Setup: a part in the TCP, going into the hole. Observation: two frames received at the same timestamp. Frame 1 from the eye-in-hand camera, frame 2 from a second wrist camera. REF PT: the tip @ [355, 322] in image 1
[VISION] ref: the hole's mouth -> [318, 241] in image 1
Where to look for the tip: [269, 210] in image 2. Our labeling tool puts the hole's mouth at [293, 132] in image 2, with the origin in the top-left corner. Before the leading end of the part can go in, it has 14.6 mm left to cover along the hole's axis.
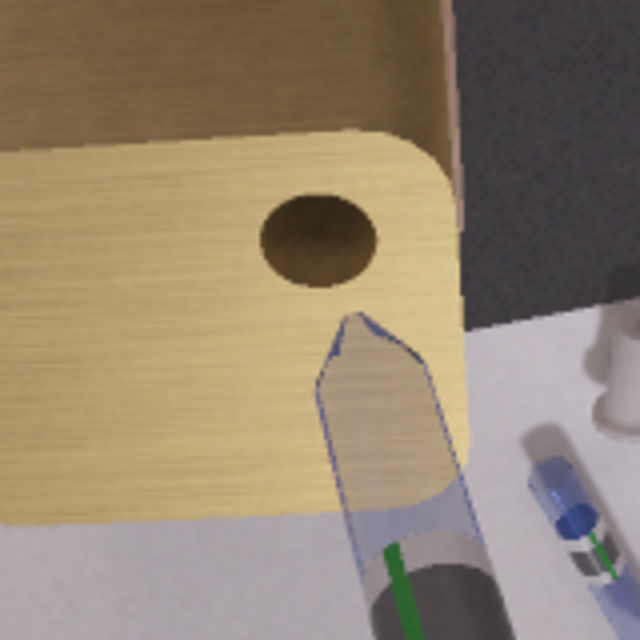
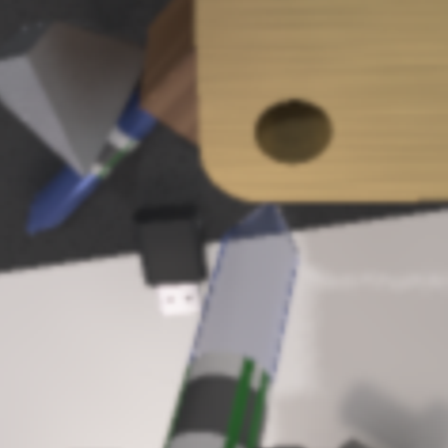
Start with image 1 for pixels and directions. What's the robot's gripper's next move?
Tilt the part's tail end 10° left, pivoting on its tip. Shift the part 3 mm left and 2 mm away from the camera. Then slide it straight in.
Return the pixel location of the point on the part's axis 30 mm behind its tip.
[425, 573]
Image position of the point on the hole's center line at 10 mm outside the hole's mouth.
[316, 309]
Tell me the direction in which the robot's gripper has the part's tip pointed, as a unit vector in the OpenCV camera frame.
[-0.25, -0.53, 0.81]
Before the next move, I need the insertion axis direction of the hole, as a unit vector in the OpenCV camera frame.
[-0.09, -0.55, 0.83]
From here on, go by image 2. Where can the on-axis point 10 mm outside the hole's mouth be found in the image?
[296, 176]
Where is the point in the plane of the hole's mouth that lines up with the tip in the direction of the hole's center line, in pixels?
[267, 144]
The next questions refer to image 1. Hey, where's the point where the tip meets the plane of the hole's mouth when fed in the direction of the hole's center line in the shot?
[355, 222]
